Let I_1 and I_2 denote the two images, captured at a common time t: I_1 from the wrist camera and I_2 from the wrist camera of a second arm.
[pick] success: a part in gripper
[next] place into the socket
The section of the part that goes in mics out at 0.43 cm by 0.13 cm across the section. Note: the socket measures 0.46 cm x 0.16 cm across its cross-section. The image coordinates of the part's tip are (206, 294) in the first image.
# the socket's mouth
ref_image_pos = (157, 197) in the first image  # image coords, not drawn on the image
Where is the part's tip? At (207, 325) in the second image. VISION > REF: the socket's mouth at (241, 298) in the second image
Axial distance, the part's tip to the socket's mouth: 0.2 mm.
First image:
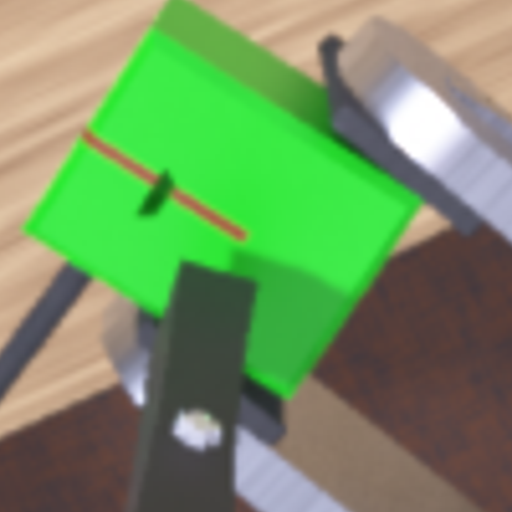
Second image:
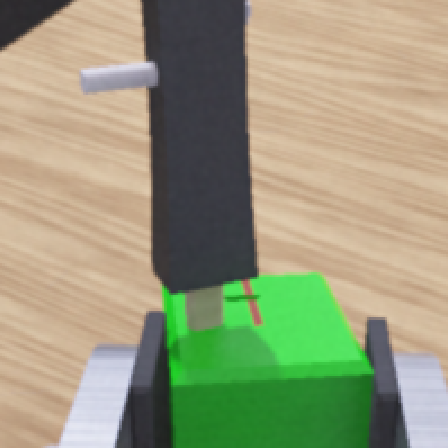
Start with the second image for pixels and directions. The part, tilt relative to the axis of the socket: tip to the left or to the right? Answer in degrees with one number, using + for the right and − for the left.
1.2
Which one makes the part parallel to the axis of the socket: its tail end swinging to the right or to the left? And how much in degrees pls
1.2 deg right
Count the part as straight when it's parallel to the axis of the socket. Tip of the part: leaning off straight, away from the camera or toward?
Away
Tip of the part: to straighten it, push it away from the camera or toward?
Toward
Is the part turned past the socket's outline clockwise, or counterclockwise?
counterclockwise
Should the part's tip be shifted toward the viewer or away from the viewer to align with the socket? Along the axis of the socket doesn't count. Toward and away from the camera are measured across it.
away
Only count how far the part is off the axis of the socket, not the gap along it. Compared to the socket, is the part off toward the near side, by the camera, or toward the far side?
Toward the near side, 7.7 mm.
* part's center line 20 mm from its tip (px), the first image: (189, 408)
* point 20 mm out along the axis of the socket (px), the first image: (121, 281)
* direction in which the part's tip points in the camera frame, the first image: [0.04, -0.24, 0.97]
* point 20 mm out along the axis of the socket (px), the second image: (241, 121)
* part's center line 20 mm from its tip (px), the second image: (199, 141)
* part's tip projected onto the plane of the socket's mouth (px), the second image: (207, 327)
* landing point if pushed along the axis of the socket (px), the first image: (206, 293)
